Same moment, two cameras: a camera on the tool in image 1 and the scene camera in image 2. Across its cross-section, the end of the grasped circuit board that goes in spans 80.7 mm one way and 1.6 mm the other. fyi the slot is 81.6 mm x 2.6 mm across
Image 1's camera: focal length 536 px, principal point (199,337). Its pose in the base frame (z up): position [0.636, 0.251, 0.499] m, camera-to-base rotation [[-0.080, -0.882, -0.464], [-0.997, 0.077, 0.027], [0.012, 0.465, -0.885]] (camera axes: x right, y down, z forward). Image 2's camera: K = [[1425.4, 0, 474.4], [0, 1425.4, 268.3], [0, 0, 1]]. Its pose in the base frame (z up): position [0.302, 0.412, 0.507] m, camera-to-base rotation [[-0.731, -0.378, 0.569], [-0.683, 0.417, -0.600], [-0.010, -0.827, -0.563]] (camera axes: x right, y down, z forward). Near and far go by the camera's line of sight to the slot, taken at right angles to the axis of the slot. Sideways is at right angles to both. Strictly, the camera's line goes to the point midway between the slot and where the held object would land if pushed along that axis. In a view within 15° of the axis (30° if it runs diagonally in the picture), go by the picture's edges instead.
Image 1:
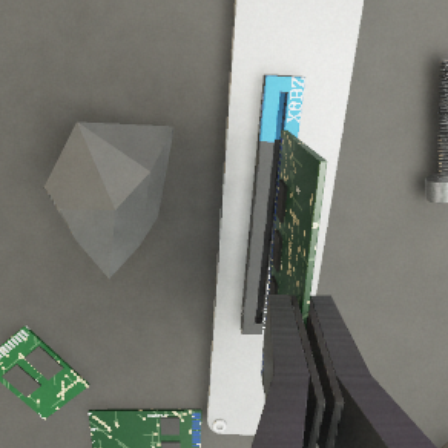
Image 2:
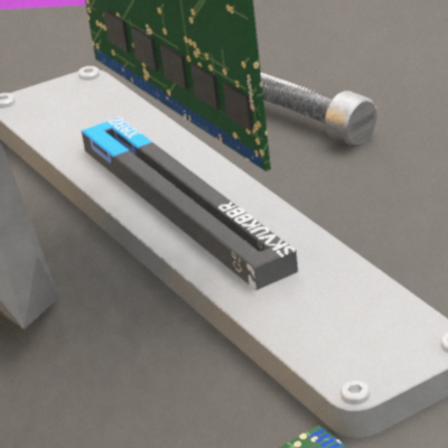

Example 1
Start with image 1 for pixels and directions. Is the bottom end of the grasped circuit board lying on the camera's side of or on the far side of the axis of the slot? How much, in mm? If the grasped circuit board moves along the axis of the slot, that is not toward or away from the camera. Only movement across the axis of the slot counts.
6 mm to the far side
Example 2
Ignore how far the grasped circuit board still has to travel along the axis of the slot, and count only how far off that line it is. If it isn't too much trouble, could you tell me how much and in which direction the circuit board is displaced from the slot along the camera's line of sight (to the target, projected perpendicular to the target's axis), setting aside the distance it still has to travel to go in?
6 mm away from the camera
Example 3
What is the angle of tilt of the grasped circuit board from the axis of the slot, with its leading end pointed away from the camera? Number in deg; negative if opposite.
0
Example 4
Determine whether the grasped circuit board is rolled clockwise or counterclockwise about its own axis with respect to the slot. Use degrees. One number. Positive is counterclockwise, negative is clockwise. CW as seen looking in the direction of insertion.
2
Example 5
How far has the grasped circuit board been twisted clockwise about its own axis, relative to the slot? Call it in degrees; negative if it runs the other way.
-2
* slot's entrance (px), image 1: (270,220)
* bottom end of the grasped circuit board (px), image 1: (272,265)
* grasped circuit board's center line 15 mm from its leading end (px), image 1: (279,283)
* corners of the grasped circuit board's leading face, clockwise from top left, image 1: (280,136), (286,136), (265,369), (261,369)
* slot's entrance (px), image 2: (181,185)
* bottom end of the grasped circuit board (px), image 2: (177,111)
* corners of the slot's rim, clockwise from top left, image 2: (106,131), (114,128), (266,246), (257,249)
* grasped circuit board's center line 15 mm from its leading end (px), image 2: (169,56)
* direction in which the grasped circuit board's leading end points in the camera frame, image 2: [0.01, 0.83, 0.56]
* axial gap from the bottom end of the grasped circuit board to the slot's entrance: 26 mm
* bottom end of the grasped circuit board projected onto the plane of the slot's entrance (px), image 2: (189,198)
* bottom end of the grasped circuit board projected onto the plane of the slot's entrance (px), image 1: (262,240)
